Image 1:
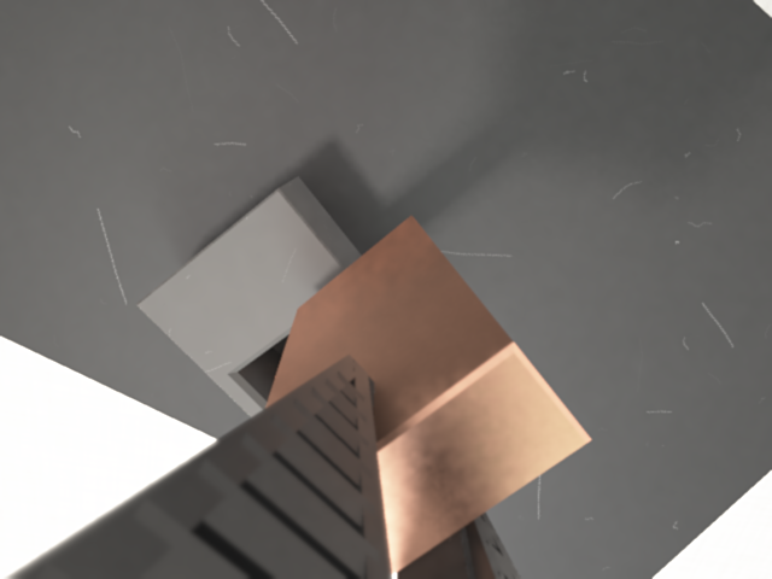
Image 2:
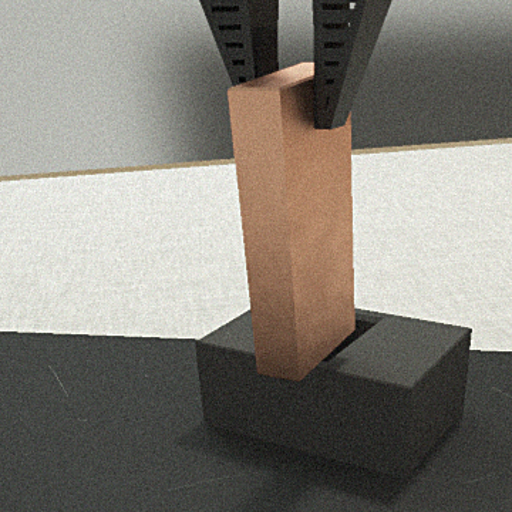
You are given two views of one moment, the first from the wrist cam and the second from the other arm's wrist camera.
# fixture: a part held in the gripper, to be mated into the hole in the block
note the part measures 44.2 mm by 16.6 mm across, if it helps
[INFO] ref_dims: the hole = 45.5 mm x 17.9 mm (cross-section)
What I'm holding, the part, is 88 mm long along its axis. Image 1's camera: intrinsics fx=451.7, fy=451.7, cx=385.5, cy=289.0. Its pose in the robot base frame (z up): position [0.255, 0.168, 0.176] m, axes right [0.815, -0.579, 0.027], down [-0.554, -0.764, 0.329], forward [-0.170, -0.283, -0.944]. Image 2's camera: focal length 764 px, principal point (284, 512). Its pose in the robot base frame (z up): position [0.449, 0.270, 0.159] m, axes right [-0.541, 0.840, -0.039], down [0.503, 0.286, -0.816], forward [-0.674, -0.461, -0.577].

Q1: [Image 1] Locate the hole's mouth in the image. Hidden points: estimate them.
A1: (303, 356)
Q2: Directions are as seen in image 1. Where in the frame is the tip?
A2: (371, 282)
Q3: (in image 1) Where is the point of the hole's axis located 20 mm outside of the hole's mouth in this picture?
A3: (293, 388)
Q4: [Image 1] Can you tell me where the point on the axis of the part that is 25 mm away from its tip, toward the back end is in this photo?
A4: (375, 312)
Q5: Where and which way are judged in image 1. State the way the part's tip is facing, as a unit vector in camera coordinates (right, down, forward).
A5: [-0.07, -0.31, 0.95]
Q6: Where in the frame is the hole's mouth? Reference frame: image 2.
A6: (333, 334)
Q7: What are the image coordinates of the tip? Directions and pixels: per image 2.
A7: (308, 352)
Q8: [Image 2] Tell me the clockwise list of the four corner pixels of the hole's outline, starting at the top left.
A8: (285, 350), (339, 312), (377, 318), (325, 359)
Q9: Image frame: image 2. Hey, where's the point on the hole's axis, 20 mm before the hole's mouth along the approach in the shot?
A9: (333, 285)
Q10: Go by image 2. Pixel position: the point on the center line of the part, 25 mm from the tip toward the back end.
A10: (304, 284)
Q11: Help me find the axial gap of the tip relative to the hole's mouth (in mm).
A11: 8.1
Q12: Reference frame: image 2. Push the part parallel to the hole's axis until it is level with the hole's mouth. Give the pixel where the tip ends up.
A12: (308, 372)
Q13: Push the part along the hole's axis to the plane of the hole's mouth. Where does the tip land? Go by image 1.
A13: (371, 274)
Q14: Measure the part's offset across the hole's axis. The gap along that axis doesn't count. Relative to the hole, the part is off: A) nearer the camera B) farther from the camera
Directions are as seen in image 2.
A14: A
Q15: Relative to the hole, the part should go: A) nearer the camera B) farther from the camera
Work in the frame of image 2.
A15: B
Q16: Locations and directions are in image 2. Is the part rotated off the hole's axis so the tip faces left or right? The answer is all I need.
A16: Right
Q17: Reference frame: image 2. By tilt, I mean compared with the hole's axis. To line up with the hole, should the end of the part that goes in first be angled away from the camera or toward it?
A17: toward
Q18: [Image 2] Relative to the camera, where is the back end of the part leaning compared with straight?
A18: Toward the camera
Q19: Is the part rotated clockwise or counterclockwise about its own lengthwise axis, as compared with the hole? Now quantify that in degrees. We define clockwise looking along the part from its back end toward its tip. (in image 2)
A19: 2 degrees counterclockwise
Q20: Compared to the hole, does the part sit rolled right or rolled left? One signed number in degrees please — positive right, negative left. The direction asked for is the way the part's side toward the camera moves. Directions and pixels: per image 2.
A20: 2
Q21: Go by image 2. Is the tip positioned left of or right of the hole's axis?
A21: Left
